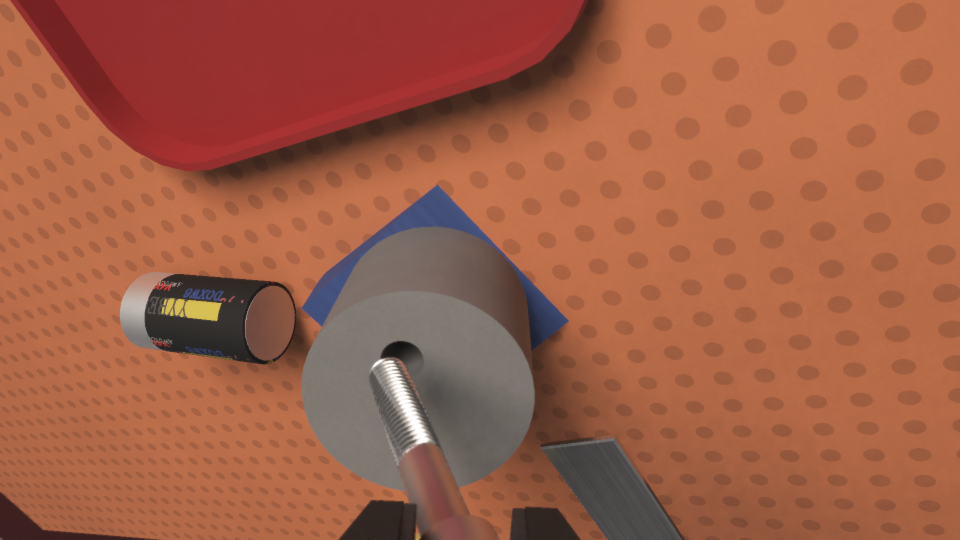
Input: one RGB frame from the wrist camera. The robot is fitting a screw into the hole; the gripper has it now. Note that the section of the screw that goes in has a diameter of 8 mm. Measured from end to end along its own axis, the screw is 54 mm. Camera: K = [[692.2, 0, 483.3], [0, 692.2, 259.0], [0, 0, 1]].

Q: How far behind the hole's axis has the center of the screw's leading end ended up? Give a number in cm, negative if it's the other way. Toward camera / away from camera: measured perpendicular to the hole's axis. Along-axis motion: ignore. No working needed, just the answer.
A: -0.34
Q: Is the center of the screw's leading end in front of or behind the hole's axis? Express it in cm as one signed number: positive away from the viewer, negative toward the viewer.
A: -0.34
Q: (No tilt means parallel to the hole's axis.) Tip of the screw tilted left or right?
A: Left
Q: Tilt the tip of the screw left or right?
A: Right
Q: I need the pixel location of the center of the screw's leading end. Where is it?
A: (387, 373)
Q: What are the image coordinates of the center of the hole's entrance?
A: (402, 360)
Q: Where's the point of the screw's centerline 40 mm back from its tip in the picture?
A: (440, 513)
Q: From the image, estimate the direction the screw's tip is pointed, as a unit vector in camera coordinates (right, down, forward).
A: [-0.32, -0.37, 0.87]
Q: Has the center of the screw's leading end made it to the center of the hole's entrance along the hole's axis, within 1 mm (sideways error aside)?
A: no
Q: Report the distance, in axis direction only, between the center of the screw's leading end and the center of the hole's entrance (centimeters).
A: 1.23 cm
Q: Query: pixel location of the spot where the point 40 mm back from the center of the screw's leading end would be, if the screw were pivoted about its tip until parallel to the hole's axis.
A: (344, 517)
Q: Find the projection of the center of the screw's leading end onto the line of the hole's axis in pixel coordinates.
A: (393, 390)
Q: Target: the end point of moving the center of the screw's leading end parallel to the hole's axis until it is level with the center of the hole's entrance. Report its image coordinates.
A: (396, 344)
